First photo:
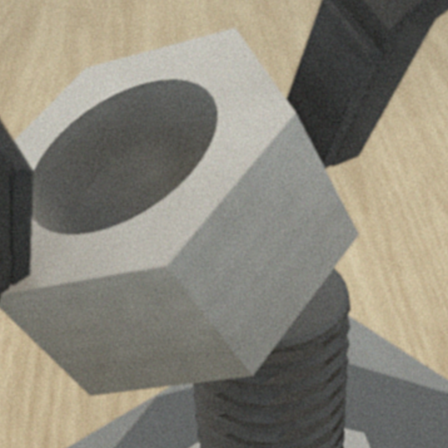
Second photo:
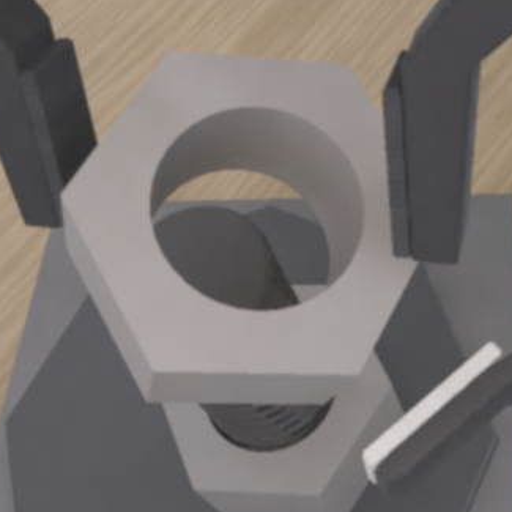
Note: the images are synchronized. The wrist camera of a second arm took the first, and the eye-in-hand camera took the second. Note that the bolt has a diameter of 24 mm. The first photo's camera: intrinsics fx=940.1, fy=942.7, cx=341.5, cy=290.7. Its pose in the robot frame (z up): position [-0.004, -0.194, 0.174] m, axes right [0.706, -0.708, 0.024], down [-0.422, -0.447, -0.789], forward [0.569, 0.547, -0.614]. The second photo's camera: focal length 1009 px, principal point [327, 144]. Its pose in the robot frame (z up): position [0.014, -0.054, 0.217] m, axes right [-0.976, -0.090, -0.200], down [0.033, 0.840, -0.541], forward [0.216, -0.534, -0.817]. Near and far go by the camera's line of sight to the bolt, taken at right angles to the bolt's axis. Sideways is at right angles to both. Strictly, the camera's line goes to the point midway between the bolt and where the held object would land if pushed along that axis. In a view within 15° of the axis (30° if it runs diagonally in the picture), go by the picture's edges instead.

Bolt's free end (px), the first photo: [267, 290]
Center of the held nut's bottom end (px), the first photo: [201, 263]
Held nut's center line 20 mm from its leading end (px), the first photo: [122, 154]
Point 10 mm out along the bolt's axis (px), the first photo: [265, 232]
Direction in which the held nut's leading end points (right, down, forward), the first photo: [0.35, 0.61, 0.71]
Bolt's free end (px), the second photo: [192, 273]
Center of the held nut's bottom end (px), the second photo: [238, 256]
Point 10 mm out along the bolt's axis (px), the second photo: [169, 241]
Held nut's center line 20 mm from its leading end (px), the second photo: [258, 205]
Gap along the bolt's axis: 8.7 mm
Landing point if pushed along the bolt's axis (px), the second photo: [255, 284]
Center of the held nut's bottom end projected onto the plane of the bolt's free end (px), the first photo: [206, 314]
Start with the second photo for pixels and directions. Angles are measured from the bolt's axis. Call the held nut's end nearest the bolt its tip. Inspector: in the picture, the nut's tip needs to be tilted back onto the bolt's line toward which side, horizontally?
Right
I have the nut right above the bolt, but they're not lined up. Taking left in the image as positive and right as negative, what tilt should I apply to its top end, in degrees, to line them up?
14°
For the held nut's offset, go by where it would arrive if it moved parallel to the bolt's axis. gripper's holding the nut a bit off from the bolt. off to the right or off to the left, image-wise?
to the right
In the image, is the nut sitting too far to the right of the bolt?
Yes
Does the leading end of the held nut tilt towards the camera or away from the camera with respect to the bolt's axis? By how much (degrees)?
Away, 21°
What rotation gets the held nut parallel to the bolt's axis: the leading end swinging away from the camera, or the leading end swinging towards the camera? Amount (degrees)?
Towards, 21°
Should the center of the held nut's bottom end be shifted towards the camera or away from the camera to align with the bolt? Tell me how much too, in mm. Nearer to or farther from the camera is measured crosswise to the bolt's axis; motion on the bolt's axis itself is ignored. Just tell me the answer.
Away, 7.3 mm
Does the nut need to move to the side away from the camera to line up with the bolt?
Yes
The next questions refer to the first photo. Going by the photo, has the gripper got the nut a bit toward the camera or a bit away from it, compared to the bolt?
A bit toward the camera, 4.6 mm.
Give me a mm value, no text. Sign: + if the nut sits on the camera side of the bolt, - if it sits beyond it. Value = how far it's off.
4.6
